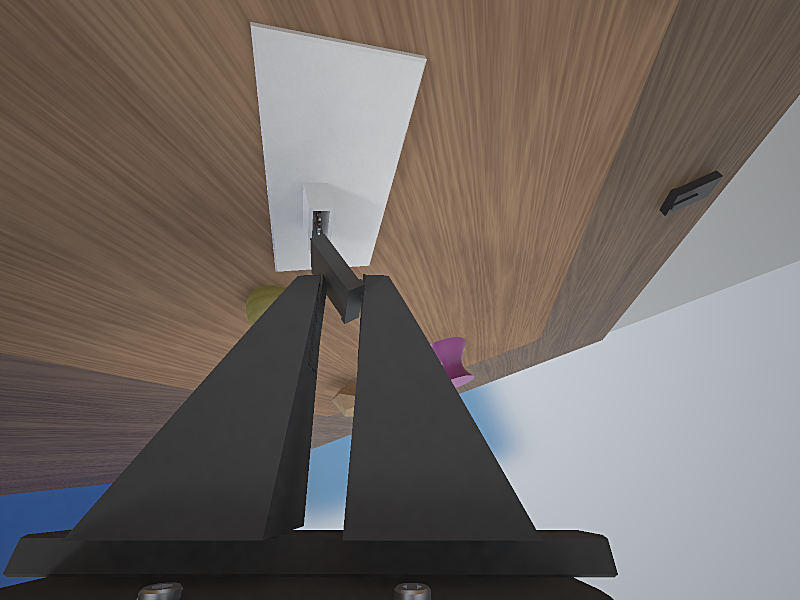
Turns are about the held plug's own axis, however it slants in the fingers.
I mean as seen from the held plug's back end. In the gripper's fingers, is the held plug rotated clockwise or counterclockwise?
clockwise

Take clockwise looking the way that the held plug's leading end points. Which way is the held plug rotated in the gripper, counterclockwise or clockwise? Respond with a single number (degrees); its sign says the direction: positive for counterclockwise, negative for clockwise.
-13.6
